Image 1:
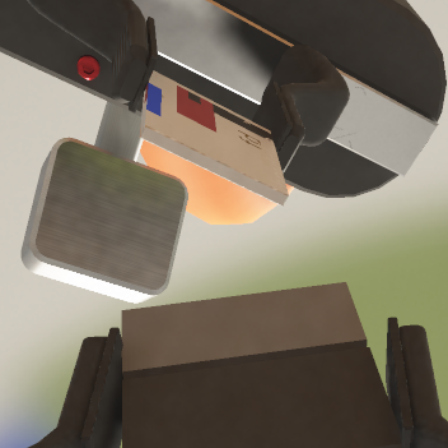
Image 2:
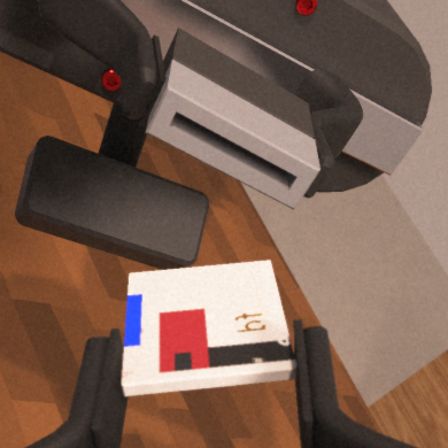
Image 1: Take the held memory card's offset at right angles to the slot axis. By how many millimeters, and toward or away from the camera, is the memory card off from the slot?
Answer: 13 mm toward the camera.
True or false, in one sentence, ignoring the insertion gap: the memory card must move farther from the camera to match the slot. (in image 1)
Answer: True, it must move farther from the camera.
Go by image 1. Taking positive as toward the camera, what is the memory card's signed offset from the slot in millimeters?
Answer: +13 mm
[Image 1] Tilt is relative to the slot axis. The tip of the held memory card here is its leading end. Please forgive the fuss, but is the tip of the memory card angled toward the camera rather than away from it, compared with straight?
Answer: Yes
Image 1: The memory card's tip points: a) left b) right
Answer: a
